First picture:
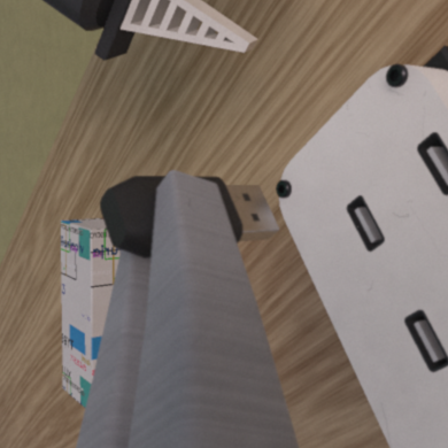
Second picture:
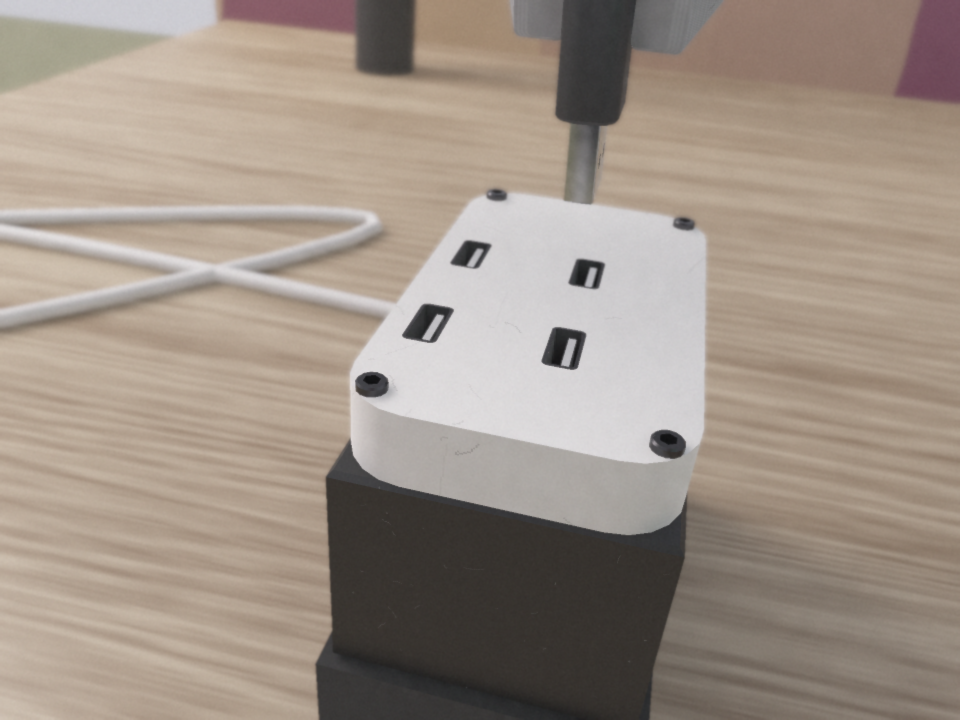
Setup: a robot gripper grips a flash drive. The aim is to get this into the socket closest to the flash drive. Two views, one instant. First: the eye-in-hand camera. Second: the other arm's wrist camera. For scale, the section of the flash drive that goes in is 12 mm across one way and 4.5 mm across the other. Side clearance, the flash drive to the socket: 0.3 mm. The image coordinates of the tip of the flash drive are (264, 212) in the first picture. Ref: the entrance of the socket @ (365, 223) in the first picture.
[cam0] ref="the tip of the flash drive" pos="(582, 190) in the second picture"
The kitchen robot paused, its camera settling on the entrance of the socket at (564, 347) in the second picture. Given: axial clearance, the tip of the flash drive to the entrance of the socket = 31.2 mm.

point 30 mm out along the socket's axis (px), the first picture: (275, 231)
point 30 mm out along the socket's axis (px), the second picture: (588, 187)
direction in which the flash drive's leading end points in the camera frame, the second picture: [-0.03, 0.85, 0.52]
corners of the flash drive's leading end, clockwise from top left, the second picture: (573, 176), (601, 179), (592, 205), (562, 202)
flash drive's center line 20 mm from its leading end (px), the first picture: (192, 214)
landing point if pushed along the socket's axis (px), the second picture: (558, 361)
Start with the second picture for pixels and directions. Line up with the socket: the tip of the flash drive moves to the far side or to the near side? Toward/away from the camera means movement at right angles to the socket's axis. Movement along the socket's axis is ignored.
far side
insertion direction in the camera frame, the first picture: [0.82, -0.06, 0.56]
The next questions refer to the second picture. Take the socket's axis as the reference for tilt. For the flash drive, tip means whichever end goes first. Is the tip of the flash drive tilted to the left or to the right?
The tip is tilted to the right.
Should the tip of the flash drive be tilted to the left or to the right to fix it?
The tip should be tilted to the left.
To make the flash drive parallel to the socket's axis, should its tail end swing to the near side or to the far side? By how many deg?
0°
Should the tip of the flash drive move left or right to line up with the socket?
right
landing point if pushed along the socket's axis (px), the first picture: (357, 206)
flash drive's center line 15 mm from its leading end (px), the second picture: (592, 90)
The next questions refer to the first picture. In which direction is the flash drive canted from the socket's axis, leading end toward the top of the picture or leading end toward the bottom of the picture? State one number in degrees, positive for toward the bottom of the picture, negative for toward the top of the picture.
1
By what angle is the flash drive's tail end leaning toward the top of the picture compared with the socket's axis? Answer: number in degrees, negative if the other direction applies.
1
